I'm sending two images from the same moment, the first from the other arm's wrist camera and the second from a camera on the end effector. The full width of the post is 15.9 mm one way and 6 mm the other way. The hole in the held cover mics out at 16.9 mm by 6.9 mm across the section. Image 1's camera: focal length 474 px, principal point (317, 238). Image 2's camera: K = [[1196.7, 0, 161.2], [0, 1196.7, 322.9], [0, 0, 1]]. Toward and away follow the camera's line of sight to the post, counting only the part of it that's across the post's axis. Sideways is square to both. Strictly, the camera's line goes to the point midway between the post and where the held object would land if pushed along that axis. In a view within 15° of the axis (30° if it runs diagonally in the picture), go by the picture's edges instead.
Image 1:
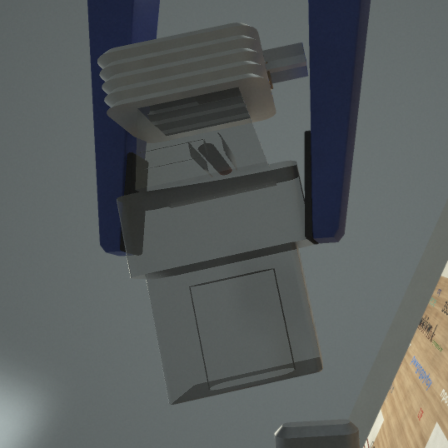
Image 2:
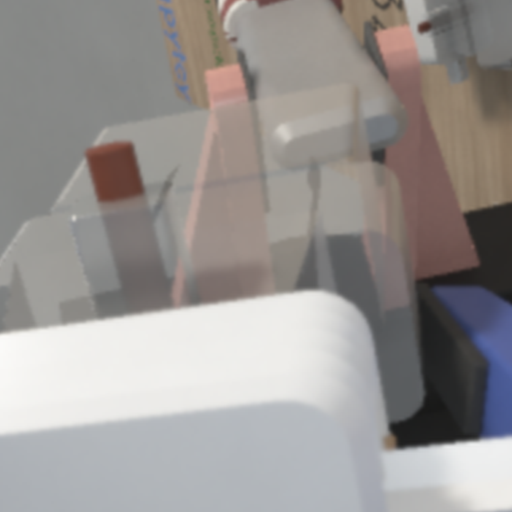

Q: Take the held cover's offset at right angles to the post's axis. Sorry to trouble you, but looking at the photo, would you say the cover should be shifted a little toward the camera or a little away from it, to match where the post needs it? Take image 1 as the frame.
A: toward
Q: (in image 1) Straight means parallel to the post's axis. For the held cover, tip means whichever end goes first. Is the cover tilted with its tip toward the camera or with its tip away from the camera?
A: It's tilted 1.9° with its tip toward the camera.
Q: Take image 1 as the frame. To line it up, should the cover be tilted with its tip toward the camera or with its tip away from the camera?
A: Tilt it 1.9° with its tip away from the camera.
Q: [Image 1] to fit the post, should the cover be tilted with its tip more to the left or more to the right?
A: left
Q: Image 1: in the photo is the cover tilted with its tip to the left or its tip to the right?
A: right
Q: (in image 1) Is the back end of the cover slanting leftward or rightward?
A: It slants leftward.
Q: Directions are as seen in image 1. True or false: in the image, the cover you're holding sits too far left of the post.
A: True
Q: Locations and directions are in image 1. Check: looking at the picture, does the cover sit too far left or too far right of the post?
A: Too far left
